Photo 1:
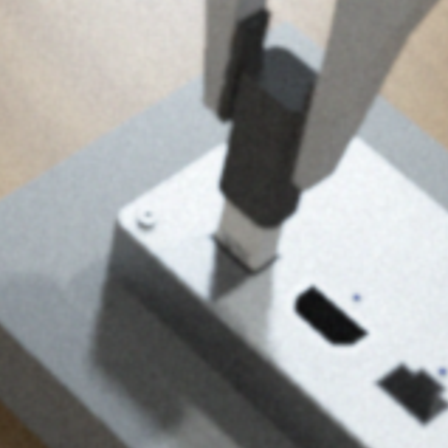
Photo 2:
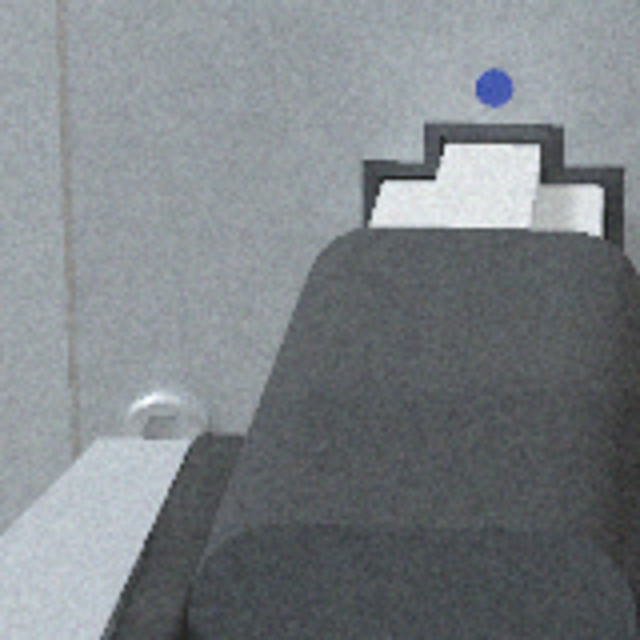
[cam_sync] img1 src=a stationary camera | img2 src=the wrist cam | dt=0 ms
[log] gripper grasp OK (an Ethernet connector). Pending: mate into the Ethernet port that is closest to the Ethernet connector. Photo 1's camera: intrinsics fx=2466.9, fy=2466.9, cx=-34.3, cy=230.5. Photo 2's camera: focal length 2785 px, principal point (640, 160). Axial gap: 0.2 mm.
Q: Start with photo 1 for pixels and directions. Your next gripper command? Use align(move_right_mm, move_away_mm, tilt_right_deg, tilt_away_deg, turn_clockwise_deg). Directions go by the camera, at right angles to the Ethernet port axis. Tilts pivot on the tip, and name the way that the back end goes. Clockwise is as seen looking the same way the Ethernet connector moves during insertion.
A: align(-0.1, -0.1, 0, 0, 0)
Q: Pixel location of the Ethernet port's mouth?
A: (244, 246)
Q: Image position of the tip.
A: (245, 245)
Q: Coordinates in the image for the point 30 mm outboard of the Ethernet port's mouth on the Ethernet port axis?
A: (268, 150)
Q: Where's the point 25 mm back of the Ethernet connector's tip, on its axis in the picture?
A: (265, 166)
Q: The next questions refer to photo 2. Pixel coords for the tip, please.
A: (492, 242)
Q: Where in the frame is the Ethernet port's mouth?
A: (492, 243)
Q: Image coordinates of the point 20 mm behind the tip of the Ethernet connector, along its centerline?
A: (468, 373)
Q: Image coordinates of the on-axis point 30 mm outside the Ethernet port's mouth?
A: (452, 458)
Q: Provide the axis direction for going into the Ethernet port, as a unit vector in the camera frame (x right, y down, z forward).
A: [0.01, -0.28, 0.96]
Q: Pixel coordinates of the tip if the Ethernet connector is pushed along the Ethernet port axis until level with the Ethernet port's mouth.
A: (493, 241)
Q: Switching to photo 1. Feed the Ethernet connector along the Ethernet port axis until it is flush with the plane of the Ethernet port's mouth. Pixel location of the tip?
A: (245, 246)
